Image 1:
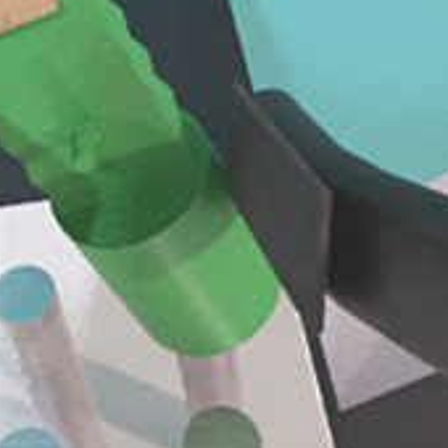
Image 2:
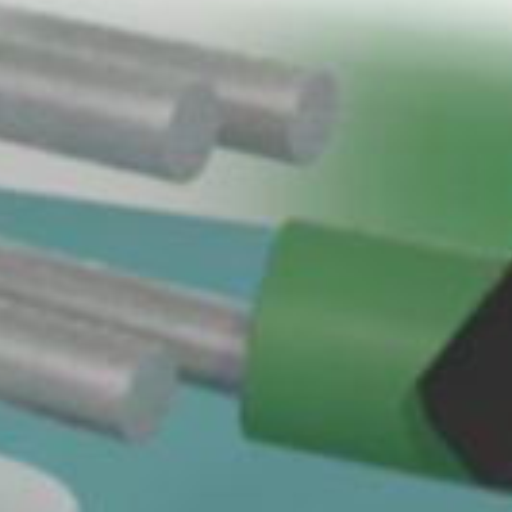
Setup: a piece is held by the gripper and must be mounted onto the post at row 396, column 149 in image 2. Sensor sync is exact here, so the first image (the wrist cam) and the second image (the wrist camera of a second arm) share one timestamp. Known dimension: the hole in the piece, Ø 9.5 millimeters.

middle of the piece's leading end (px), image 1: (207, 283)
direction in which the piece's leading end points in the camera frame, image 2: [-0.94, -0.20, 0.28]
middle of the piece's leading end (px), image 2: (267, 328)
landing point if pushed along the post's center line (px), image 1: (215, 330)
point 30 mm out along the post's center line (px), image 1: (165, 117)

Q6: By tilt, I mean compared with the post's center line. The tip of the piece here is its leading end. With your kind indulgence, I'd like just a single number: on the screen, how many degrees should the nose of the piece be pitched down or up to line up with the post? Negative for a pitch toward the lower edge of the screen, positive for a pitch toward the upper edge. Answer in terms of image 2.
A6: +4°

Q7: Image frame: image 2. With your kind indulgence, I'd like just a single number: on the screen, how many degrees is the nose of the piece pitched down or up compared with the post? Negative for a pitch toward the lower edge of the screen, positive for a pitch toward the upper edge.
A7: -4°
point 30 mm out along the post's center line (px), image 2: (484, 496)

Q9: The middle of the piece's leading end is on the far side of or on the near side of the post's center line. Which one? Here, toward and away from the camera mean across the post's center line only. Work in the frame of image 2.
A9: near side

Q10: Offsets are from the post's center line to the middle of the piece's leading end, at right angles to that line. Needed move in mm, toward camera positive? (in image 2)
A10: -4 mm
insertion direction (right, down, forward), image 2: [-0.82, -0.25, 0.52]

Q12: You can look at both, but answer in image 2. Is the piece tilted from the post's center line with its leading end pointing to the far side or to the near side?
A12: near side
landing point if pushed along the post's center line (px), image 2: (157, 298)
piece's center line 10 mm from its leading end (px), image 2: (391, 353)
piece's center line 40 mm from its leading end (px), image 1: (54, 71)
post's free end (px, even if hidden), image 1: (192, 271)
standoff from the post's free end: 10 mm
